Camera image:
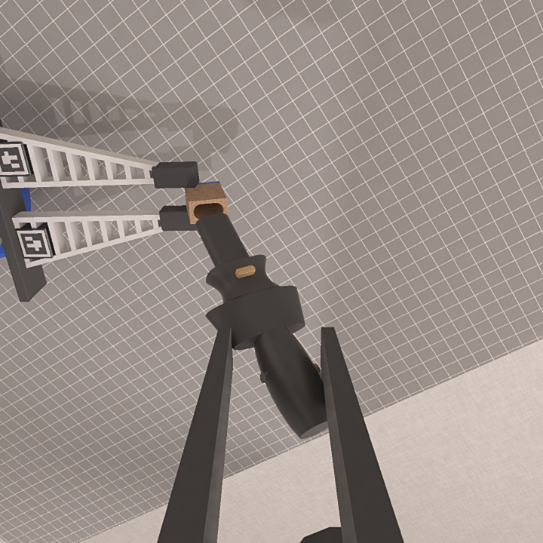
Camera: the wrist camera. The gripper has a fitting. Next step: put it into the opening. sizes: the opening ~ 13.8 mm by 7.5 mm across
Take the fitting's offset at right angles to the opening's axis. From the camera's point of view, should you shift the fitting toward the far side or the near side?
The far side

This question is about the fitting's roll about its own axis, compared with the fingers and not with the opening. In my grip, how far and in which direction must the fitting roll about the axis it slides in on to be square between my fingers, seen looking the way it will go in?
15° counterclockwise

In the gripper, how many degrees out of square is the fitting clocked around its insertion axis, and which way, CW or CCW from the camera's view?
15° CW

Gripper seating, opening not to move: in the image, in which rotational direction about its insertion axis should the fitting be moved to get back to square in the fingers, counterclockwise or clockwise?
Counterclockwise

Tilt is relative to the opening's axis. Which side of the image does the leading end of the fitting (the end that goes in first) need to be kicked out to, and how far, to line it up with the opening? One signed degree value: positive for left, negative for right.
-7°

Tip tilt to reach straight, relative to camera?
33° away from the camera.

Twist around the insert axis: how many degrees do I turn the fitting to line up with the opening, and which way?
4°, counterclockwise

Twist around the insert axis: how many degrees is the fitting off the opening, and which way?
4°, clockwise
